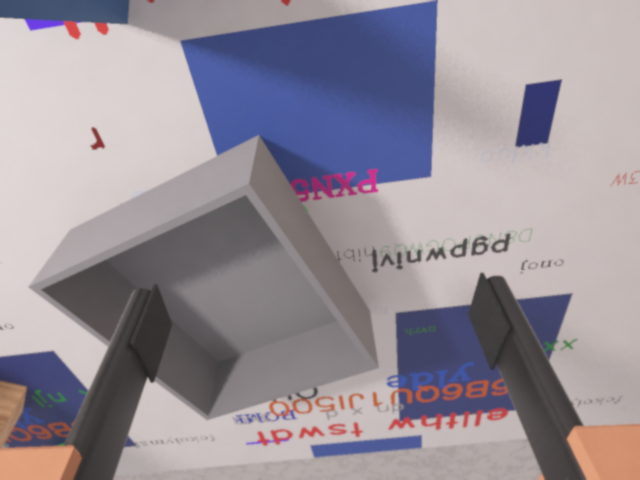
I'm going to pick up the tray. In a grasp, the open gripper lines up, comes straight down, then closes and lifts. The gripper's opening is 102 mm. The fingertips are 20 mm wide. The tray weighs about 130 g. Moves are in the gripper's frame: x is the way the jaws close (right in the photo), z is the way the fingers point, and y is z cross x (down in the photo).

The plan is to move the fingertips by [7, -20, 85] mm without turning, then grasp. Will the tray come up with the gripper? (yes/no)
no
